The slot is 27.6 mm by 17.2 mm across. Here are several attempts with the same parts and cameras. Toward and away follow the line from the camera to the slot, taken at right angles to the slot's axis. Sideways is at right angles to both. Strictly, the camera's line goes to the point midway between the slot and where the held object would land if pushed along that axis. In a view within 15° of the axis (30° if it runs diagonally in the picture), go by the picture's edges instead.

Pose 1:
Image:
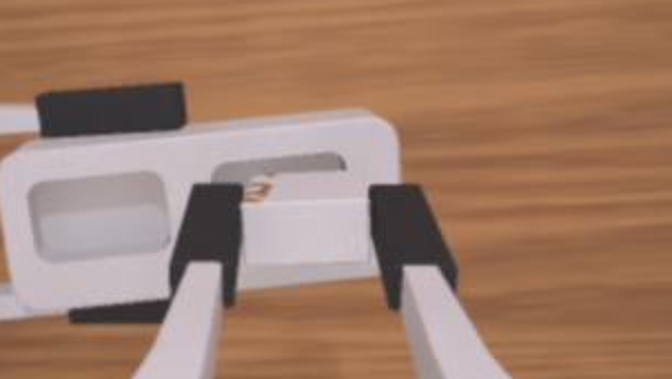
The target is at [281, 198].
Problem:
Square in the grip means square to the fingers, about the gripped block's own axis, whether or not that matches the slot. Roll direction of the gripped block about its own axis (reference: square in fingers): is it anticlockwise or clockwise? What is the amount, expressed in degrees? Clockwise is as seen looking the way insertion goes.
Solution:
Anticlockwise, 4 degrees
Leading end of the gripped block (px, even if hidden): [309, 199]
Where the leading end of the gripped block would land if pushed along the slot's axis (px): [306, 195]
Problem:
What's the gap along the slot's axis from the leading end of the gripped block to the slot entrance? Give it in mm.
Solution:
Hard to tell from nearly end-on: roughly 0 to 13 mm. A side view would help.

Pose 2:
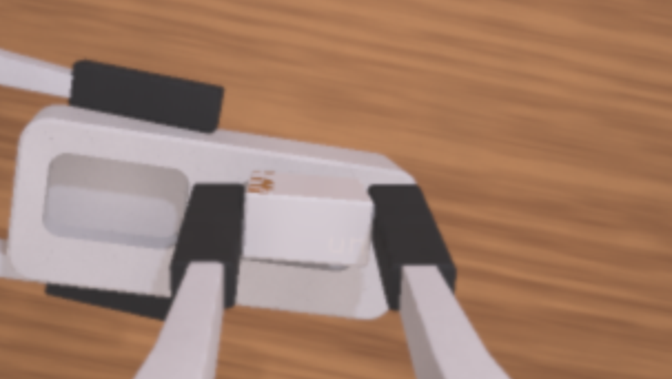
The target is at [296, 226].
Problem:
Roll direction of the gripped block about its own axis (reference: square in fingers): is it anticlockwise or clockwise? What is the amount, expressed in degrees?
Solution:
Clockwise, 4 degrees
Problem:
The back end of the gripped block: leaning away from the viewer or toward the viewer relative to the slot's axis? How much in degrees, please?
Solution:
Toward, 9 degrees
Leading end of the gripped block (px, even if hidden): [303, 202]
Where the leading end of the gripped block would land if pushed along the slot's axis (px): [299, 196]
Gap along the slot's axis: 4.0 mm

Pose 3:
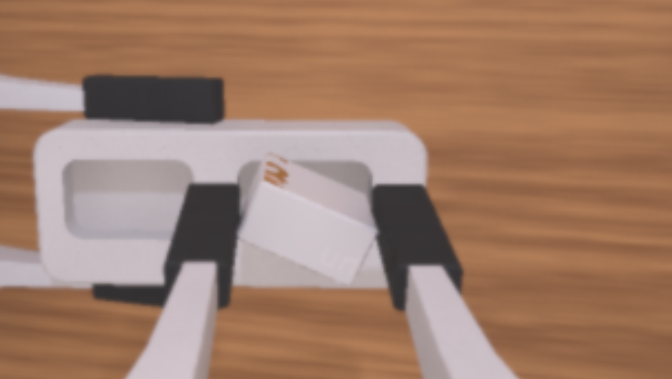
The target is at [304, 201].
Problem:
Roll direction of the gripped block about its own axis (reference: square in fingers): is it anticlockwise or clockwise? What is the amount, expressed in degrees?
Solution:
Clockwise, 24 degrees
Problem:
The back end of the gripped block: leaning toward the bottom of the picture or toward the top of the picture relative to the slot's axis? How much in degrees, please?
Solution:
Down, 2 degrees
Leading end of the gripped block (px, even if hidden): [305, 198]
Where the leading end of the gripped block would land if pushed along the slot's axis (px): [304, 191]
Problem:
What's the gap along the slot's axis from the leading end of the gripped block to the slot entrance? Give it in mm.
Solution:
Hard to tell from nearly end-on: roughly 0 to 15 mm. A side view would help.

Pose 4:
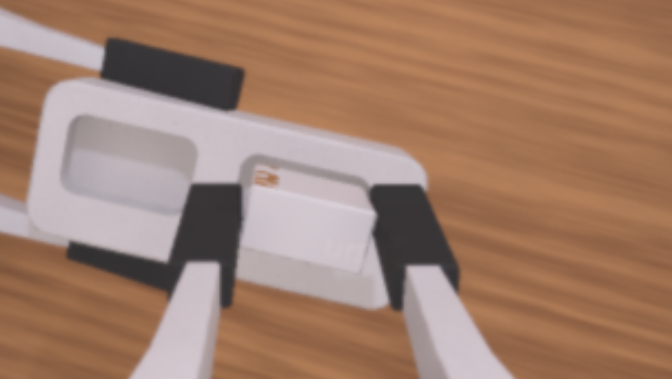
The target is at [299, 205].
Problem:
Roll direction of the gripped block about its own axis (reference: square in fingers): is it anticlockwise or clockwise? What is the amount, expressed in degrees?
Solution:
Clockwise, 13 degrees
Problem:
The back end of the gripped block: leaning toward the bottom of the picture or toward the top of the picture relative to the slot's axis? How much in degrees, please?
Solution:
0 degrees
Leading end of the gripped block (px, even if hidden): [303, 202]
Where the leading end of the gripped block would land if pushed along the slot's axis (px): [302, 194]
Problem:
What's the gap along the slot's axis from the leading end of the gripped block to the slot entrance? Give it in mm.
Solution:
Hard to tell from nearly end-on: roughly 0 to 17 mm. A side view would help.

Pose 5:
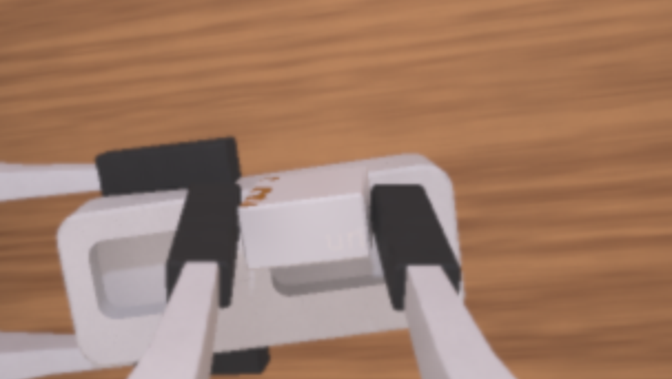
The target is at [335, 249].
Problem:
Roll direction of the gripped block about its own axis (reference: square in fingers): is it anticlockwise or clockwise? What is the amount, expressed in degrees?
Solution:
Anticlockwise, 10 degrees
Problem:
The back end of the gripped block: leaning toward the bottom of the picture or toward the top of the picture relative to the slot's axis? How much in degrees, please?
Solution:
Down, 3 degrees
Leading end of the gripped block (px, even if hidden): [315, 199]
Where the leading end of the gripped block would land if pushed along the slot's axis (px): [315, 197]
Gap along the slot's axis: 2.1 mm

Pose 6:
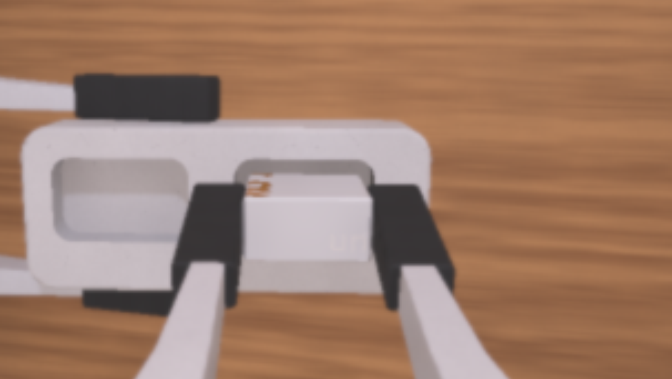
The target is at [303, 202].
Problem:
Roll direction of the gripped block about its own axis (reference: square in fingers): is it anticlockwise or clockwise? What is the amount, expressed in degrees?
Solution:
0 degrees
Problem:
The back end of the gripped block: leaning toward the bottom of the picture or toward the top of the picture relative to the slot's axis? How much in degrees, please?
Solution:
0 degrees
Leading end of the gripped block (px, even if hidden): [303, 202]
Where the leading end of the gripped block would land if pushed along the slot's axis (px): [303, 202]
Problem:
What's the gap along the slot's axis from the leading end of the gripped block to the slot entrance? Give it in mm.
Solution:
Hard to tell from nearly end-on: roughly 0 to 9 mm. A side view would help.

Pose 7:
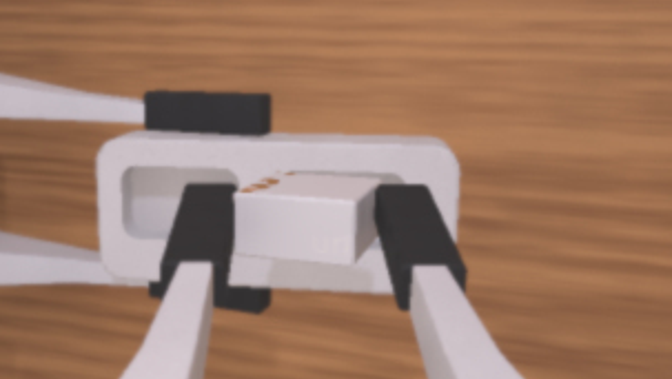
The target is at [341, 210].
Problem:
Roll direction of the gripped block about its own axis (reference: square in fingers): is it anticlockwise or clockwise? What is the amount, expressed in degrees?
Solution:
0 degrees
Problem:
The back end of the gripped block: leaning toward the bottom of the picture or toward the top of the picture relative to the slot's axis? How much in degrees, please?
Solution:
0 degrees
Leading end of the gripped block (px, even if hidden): [326, 203]
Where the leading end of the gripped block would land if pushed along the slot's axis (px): [332, 186]
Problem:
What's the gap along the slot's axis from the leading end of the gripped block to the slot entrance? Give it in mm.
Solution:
Hard to tell from nearly end-on: roughly 9 to 27 mm. A side view would help.

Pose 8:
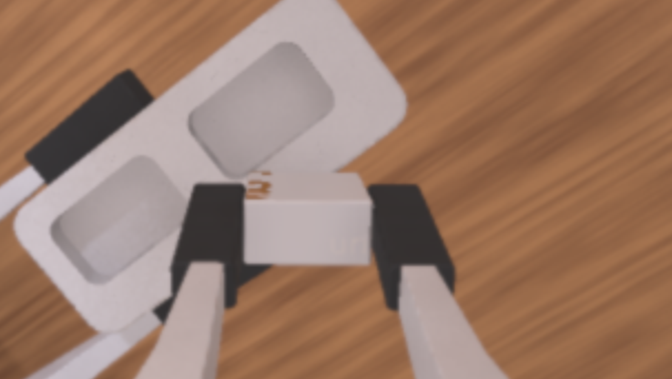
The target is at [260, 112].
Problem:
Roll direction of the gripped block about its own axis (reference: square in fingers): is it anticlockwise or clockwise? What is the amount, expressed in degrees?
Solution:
0 degrees
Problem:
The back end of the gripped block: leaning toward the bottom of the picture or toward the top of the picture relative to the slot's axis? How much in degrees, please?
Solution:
Down, 2 degrees
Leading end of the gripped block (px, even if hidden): [302, 199]
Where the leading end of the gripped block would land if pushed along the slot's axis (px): [302, 196]
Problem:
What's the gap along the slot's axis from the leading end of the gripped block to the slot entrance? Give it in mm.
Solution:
Hard to tell from nearly end-on: roughly 0 to 12 mm. A side view would help.
